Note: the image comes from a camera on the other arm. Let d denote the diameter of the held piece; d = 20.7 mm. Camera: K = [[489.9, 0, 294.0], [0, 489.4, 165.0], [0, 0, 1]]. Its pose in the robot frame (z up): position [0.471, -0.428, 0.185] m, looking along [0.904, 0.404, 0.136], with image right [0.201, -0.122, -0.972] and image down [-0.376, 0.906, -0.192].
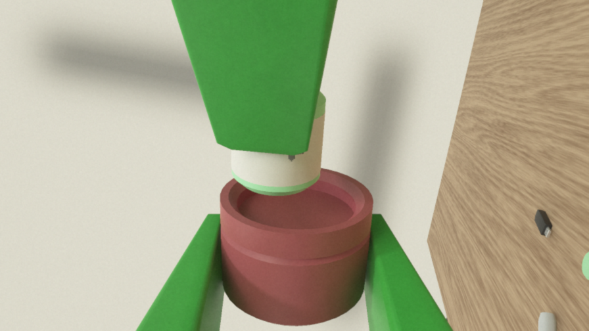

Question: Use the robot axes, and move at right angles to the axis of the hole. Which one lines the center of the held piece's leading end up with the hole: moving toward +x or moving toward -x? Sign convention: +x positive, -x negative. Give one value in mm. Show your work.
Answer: Move to the right ≈ 5.2 mm, along [0.20, -0.09, -0.97]
Move away from the viewer ≈ 4.0 mm, along [0.98, 0.02, 0.20]
x: 5.2 × 0.2 + 4.0 × 0.98 = 5.0 mm
So: 5.0
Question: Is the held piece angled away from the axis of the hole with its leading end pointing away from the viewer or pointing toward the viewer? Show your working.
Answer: Leading end at [275, 178]
10 mm back along its center line: [277, 139]
If it were straight, that would be at [276, 139]
The difference has a component of 0.6 px toward the viewer
At about 1.5 px/mm, that's 0.6 / 1.5 = 0.4 mm
Its rear end leans asin(0.4 / 10) = 2° that way, so its leading end points away from the viewer
So: away
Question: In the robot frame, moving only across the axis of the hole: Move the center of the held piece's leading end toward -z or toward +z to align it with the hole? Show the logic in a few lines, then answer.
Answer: Move to the right ≈ 5.2 mm, along [0.20, -0.09, -0.97]
Move away from the viewer ≈ 4.0 mm, along [0.98, 0.02, 0.20]
z: 5.2 × -0.97 + 4.0 × 0.2 = -4.2 mm
So: -z
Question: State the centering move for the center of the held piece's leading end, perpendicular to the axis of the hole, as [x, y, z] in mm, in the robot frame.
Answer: [4.9, -0.4, -4.2]
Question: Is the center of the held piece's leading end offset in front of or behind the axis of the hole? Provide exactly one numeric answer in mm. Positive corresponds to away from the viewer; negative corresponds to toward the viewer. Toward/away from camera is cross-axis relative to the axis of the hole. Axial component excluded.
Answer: -4.0
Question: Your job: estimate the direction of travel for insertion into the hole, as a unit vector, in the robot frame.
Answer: [0.00, 1.00, -0.09]
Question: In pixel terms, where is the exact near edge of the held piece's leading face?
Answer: [274, 195]
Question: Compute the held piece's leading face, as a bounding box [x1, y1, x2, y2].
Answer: [240, 163, 310, 195]
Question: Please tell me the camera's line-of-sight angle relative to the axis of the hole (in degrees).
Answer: 64
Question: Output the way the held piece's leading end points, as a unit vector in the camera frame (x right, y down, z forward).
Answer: [-0.05, 0.90, 0.43]
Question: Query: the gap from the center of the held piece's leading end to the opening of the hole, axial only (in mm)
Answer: 6.1
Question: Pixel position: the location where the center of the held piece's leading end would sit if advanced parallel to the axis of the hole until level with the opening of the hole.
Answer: [275, 201]
